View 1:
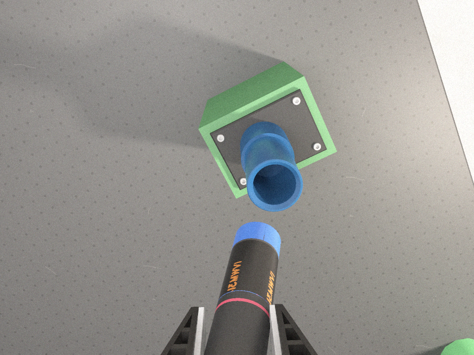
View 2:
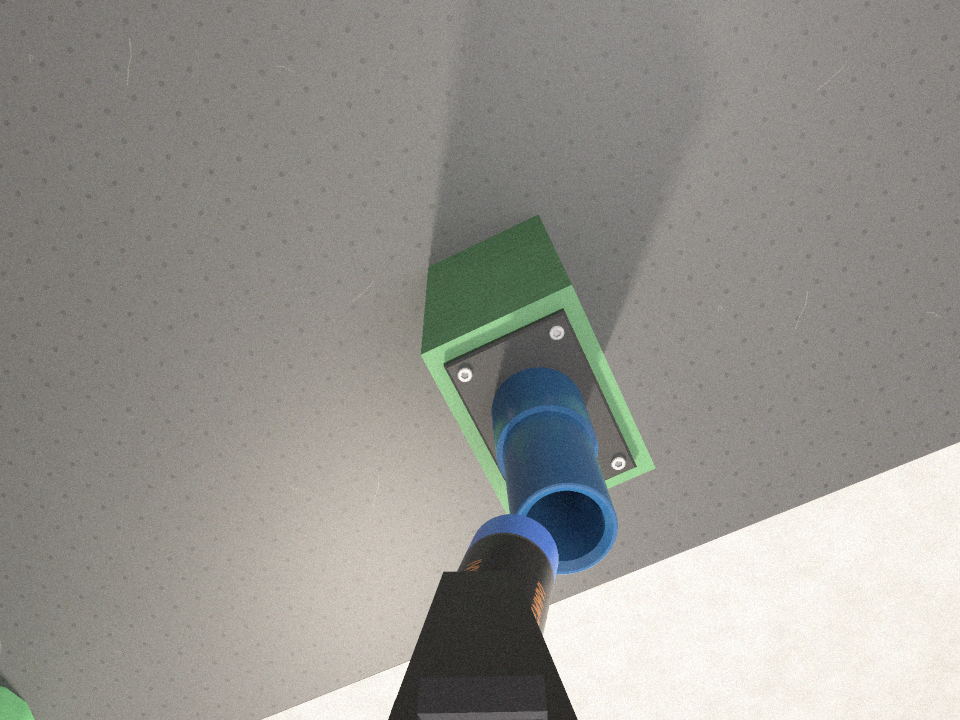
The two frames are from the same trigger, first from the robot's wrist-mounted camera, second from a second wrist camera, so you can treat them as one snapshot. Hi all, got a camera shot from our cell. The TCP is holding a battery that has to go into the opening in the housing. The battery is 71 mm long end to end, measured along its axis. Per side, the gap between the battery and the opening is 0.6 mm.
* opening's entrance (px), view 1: [274, 186]
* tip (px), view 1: [258, 239]
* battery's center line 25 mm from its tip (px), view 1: [250, 278]
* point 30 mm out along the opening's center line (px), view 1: [281, 210]
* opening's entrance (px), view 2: [565, 530]
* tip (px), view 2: [514, 556]
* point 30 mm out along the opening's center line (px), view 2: [581, 599]
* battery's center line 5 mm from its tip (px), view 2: [511, 564]
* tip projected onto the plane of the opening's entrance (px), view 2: [507, 498]
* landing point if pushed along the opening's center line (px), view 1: [255, 215]

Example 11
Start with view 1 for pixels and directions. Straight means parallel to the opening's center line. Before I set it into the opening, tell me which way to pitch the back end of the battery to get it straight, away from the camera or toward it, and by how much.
Toward the camera by 10°

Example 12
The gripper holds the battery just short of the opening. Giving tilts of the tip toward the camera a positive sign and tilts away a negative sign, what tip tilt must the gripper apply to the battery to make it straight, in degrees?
-10°

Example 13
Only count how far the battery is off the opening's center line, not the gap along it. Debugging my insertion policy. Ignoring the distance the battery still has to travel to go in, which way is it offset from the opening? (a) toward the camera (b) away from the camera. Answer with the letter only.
b

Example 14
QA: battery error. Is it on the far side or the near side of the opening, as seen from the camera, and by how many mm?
Far side, 13.8 mm

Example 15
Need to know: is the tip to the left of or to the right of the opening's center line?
left

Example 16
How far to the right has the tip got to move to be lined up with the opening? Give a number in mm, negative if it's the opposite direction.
+12.7

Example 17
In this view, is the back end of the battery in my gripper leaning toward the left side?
Yes

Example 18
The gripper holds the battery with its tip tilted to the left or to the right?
The tip is tilted to the right.

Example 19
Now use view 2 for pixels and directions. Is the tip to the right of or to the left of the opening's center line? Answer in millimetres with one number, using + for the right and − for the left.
-13.8

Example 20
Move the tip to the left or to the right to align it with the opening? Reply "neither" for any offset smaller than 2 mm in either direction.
right
